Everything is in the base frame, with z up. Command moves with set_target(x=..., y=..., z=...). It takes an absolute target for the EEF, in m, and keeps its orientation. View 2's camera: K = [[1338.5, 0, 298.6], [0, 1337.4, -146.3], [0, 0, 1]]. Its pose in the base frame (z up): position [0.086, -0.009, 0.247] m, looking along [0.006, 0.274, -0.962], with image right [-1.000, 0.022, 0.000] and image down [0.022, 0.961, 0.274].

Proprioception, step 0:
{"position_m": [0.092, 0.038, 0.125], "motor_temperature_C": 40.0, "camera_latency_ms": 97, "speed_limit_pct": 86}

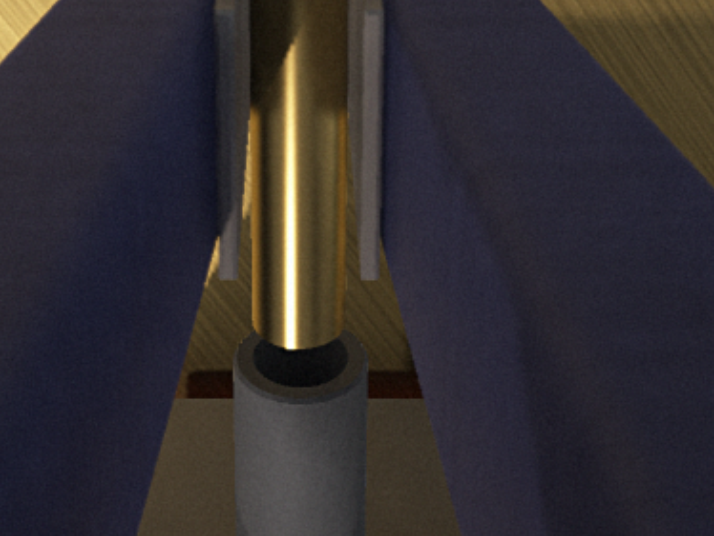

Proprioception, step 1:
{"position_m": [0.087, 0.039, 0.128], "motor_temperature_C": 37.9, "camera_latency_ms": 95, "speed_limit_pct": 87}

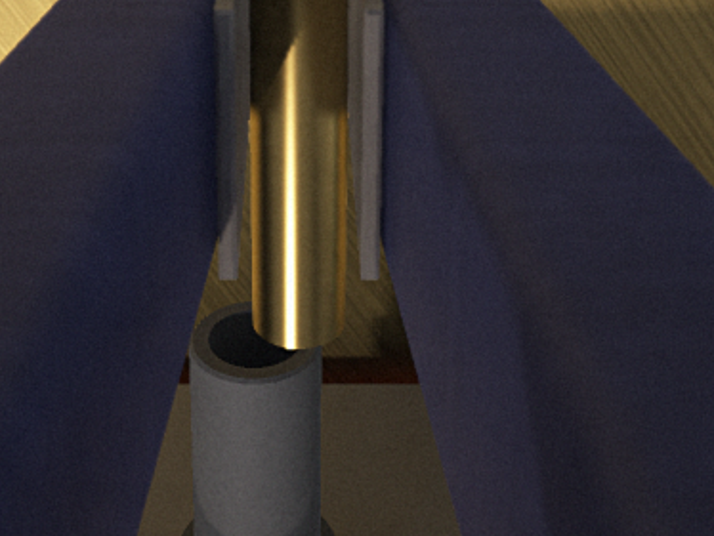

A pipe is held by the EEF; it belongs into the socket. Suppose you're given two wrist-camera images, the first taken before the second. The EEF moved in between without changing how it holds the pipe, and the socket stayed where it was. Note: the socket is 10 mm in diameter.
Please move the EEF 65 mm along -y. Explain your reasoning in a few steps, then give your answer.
Now at [0.087, 0.039, 0.128]
Move by [0.000, -0.065, 0.000]
x: 0.087 + 0.000 = 0.087
y: 0.039 - 0.065 = -0.026
z: 0.128 + 0.000 = 0.128
Answer: set_target(x=0.087, y=-0.026, z=0.128)
